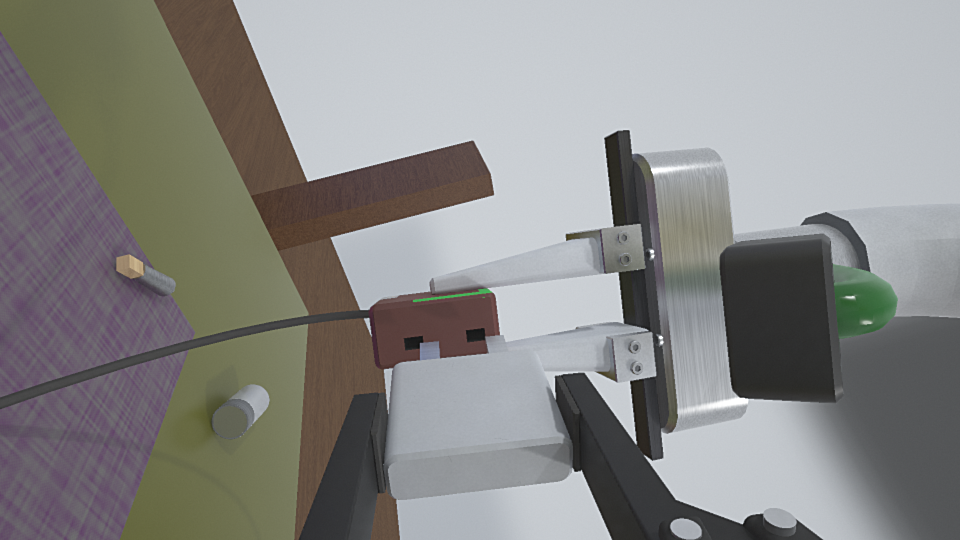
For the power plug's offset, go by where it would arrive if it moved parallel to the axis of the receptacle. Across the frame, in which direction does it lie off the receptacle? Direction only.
right
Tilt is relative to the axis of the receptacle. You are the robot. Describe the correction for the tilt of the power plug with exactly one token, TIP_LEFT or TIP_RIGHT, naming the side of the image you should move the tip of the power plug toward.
TIP_RIGHT
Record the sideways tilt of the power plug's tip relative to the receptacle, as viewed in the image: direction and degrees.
Left, 1.9°
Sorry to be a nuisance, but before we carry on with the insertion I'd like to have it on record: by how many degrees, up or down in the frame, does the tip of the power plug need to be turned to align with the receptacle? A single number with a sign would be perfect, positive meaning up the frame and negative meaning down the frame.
-19.9°
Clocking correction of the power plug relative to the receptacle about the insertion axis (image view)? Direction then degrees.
CCW 1.9 deg
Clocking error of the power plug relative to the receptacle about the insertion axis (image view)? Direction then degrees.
CW 1.9 deg
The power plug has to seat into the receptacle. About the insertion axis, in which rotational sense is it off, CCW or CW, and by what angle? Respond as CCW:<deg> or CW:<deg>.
CW:1.9
